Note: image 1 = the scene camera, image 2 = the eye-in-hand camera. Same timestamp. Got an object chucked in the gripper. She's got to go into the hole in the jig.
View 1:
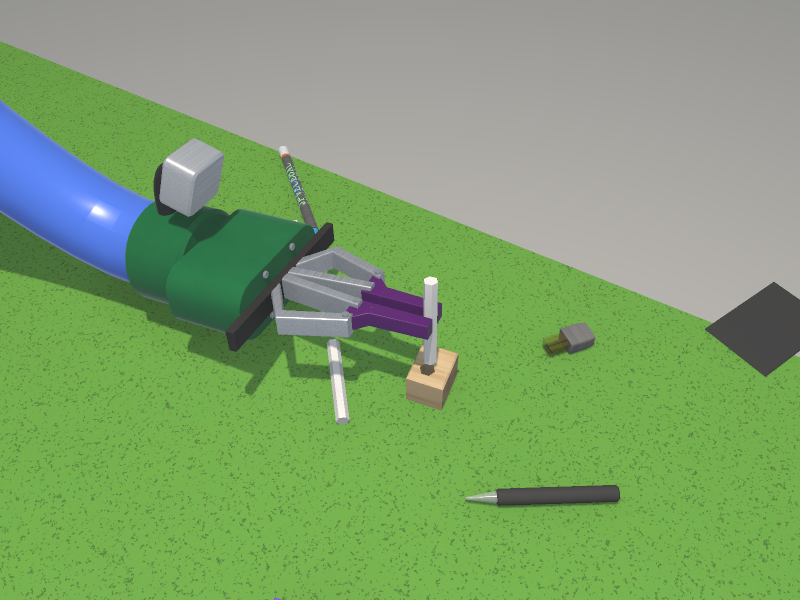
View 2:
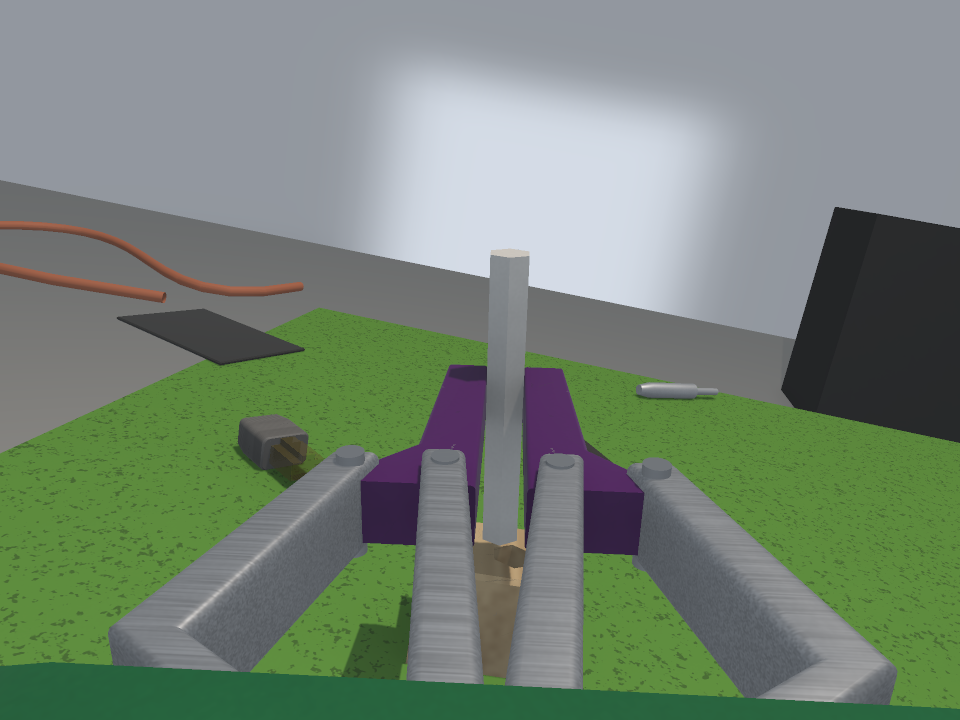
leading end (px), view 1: (429,360)
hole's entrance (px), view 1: (427,369)
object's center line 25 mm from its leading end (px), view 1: (430,332)
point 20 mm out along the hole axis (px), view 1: (428,351)
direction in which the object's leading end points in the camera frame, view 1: [0.02, 0.77, 0.63]
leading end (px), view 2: (499,534)
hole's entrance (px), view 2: (513,556)
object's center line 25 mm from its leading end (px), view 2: (503,438)
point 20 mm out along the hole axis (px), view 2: (529,479)
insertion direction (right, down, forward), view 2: [-0.17, 0.95, 0.27]
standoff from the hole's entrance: 5 mm
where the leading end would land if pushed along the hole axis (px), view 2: (496,553)
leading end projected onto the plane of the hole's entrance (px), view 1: (429,364)
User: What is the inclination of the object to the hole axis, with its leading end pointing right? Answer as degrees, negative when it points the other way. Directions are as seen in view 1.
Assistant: 1
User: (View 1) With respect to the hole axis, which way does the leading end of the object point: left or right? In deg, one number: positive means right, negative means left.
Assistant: 1
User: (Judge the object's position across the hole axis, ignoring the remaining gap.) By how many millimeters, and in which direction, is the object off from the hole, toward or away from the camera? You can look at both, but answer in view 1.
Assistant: 4 mm away from the camera
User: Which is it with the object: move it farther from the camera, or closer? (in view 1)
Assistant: Move it closer to the camera, 4 mm.
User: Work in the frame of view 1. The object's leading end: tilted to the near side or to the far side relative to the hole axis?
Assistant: near side
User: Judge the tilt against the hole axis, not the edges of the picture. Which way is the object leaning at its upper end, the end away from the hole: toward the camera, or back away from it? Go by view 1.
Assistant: Back away from it
